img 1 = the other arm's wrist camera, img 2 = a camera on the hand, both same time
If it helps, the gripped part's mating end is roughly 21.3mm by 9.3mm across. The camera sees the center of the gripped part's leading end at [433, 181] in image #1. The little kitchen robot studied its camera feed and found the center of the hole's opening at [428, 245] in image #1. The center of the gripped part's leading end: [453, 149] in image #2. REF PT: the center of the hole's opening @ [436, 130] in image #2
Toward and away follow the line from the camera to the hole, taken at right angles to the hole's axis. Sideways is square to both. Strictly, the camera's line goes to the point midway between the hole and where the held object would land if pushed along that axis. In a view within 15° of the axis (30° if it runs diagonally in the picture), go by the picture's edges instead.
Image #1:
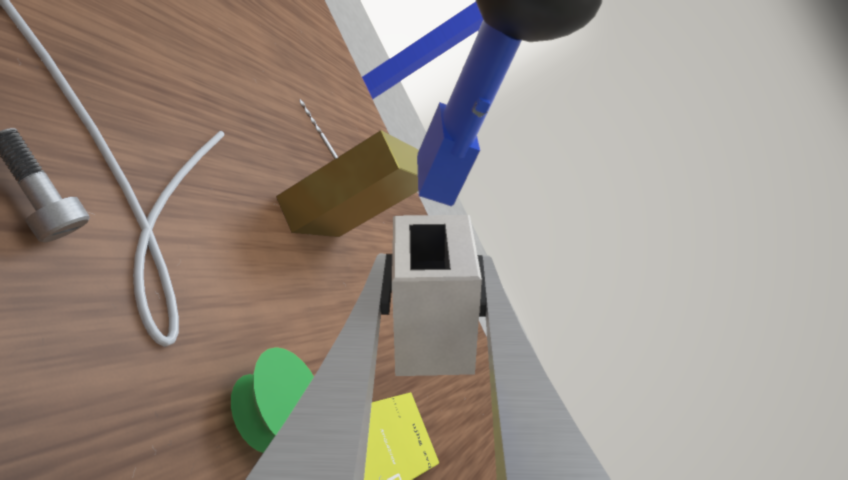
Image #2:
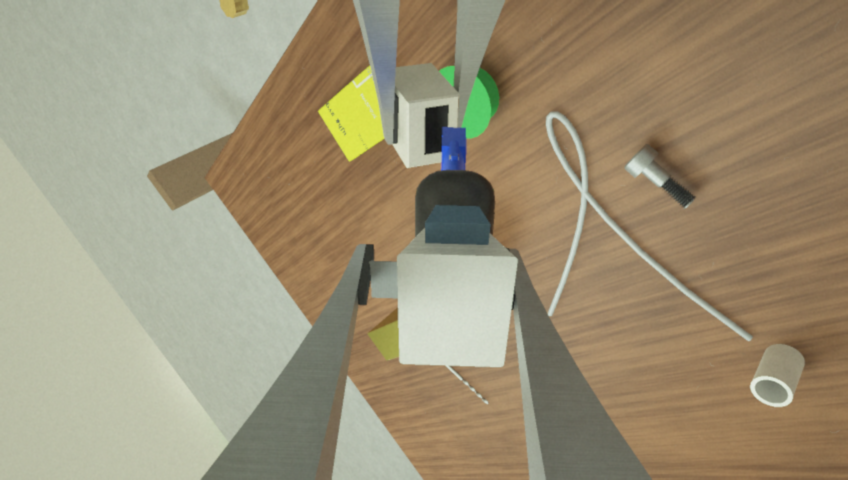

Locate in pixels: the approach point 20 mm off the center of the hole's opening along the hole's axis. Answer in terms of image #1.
[429, 184]
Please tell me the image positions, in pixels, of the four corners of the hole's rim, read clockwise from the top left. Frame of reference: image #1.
[409, 224], [445, 223], [450, 269], [410, 270]
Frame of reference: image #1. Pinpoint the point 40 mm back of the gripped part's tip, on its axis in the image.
[498, 36]
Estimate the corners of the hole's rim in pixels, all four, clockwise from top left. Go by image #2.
[424, 107], [449, 104], [447, 151], [424, 155]
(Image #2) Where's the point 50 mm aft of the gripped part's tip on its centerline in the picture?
[453, 220]
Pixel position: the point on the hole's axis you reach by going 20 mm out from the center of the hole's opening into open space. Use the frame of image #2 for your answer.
[452, 152]
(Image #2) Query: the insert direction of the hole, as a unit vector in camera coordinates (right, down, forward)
[-0.33, -0.59, 0.74]
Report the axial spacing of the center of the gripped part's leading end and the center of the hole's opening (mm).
22.5 mm
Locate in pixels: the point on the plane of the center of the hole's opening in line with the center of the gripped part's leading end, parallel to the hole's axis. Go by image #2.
[434, 125]
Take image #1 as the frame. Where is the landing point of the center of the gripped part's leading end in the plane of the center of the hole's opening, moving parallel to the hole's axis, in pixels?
[432, 251]
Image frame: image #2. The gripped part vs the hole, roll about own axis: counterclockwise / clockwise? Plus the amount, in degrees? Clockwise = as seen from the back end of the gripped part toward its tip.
0 degrees
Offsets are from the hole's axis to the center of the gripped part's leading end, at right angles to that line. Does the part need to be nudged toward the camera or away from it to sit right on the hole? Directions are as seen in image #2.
Away from it
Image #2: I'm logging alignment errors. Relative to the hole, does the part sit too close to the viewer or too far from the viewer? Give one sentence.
It sits too close to the viewer.
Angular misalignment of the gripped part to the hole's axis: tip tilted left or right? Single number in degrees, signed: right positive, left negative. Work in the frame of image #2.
+17
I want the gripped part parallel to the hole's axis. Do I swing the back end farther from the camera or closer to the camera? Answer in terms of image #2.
Farther
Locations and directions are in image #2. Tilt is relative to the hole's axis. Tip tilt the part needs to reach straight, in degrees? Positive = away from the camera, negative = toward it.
-13°
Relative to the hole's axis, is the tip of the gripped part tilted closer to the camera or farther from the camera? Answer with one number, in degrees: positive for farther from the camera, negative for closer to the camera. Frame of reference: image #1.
0
